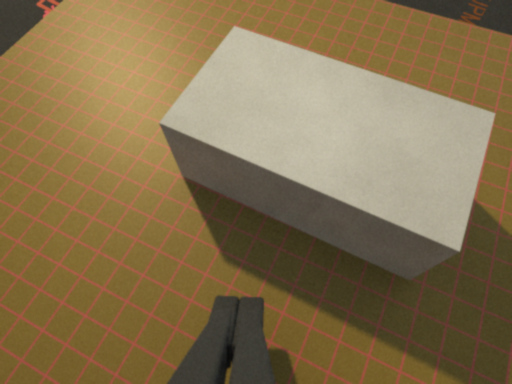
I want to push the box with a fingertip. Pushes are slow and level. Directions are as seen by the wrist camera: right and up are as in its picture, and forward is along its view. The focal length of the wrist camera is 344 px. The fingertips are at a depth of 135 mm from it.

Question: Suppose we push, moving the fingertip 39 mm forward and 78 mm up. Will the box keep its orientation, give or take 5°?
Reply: No
